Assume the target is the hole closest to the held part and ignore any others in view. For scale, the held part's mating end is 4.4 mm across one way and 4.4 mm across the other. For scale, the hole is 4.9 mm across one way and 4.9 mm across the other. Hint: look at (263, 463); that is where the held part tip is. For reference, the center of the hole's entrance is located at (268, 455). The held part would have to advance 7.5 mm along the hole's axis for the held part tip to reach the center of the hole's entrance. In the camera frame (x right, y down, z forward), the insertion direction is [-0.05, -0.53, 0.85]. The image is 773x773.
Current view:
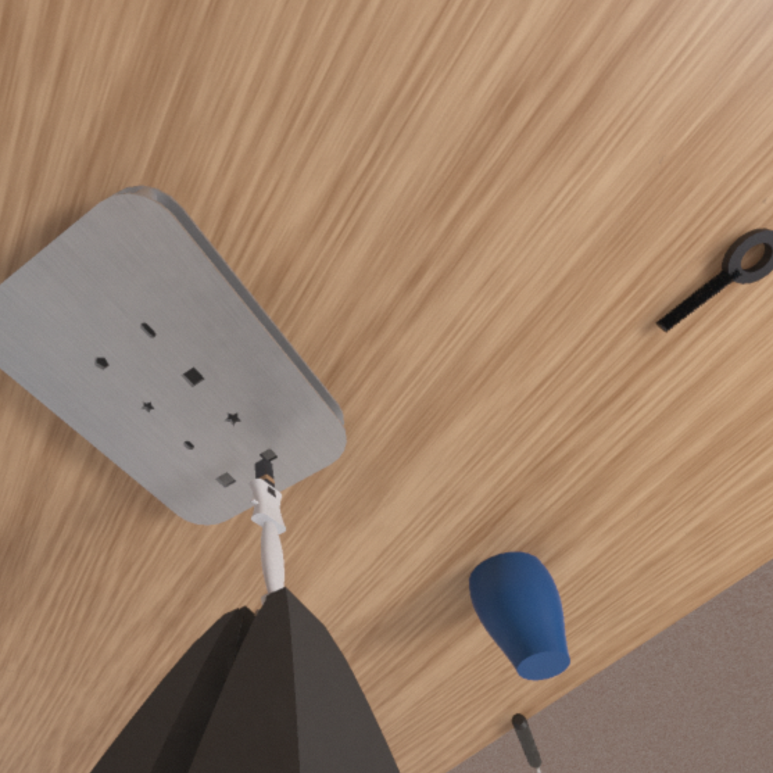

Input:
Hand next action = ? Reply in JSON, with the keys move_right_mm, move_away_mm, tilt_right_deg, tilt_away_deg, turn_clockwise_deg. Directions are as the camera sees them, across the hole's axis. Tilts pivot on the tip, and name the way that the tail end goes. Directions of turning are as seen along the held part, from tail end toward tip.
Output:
{"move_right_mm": 1.5, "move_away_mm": 2.9, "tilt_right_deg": -8, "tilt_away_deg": -9, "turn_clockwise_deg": 1}

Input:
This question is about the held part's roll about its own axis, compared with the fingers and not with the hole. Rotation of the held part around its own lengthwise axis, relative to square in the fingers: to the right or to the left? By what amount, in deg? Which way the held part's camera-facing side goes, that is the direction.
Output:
Can't tell exactly from this view: somewhere between 20 degrees left and 13 degrees right. A closer look or another angle would help.

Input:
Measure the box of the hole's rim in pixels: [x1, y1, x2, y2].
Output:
[258, 448, 278, 463]

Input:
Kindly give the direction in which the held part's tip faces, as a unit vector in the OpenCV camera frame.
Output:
[-0.17, -0.66, 0.73]

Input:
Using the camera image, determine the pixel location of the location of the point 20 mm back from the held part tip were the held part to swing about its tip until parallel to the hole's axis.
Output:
(259, 508)

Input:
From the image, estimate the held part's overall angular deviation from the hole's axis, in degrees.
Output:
12
